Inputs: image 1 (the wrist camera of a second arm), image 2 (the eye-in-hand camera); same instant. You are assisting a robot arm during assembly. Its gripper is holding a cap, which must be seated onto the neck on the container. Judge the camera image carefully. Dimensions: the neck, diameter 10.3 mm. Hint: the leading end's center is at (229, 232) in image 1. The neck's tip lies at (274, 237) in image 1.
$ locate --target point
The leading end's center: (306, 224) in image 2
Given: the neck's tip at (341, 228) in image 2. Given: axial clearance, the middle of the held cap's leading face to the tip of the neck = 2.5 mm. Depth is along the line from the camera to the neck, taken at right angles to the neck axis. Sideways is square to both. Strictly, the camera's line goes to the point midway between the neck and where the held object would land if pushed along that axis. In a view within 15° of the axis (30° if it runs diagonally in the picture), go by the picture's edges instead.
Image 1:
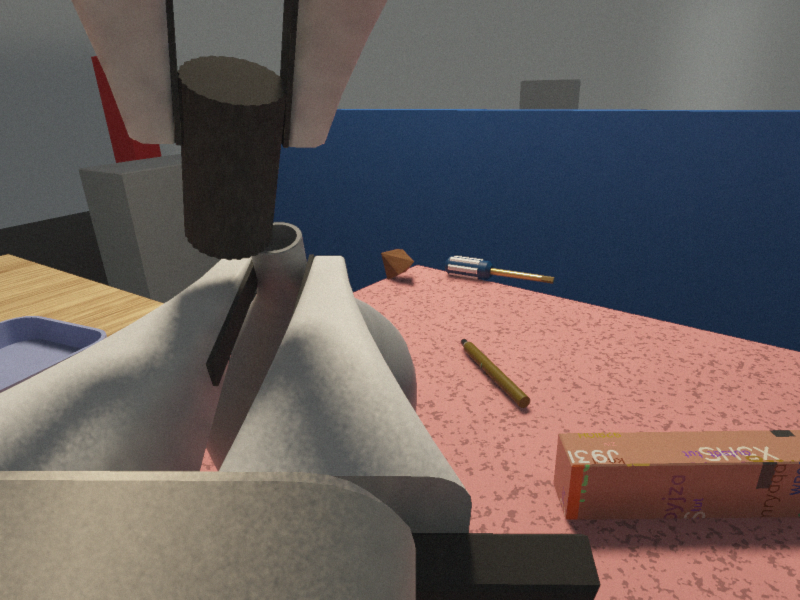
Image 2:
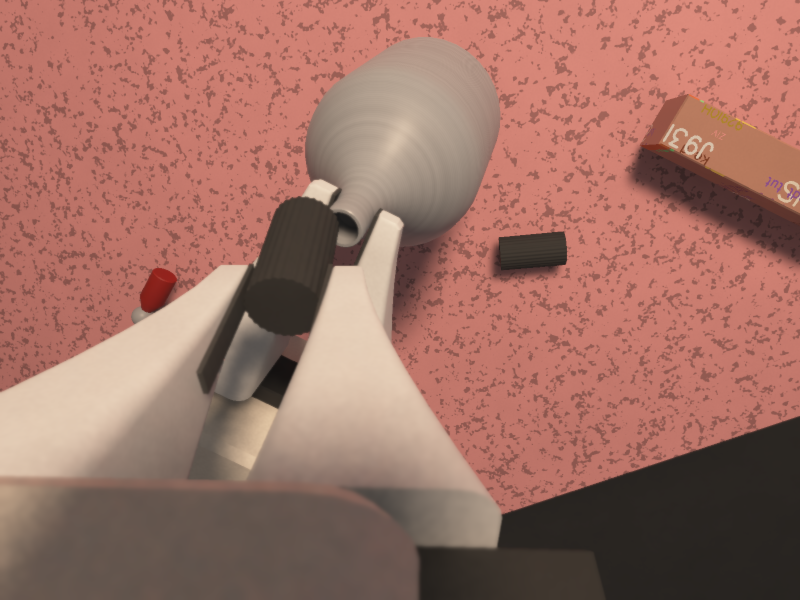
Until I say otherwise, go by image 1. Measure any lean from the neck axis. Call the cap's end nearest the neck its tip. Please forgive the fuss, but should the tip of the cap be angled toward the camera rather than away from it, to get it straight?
Yes
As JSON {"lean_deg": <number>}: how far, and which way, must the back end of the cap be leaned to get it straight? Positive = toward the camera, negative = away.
{"lean_deg": -6}
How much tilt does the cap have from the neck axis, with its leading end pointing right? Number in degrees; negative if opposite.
-14
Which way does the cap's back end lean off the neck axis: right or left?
right
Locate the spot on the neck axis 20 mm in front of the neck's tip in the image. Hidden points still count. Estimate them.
(253, 139)
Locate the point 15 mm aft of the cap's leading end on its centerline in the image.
(231, 162)
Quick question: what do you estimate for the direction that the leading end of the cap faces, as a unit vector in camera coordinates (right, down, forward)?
[-0.25, 0.68, 0.69]
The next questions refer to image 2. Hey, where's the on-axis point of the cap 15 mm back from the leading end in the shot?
(295, 263)
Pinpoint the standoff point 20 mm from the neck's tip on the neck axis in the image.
(308, 271)
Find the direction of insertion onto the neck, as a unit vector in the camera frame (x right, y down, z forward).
[0.25, -0.57, 0.79]
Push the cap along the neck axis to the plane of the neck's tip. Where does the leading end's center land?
(310, 220)
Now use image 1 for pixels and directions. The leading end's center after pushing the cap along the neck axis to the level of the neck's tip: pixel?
(232, 243)
